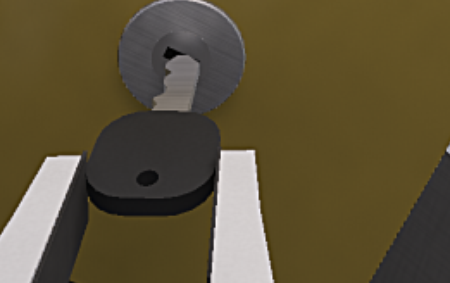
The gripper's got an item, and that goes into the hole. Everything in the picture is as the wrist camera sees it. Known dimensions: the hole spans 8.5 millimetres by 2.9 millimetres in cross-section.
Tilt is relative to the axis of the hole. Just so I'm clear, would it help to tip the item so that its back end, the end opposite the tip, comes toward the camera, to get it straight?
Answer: Yes
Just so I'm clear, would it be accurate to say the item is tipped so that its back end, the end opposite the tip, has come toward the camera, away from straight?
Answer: No
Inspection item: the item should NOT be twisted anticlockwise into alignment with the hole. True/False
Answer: True
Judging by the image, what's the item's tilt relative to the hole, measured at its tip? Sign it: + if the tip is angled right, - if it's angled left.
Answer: 2°
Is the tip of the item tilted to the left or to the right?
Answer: The tip is tilted to the right.
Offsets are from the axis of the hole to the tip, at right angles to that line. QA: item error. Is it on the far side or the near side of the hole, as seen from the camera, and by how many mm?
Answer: Near side, 1.8 mm
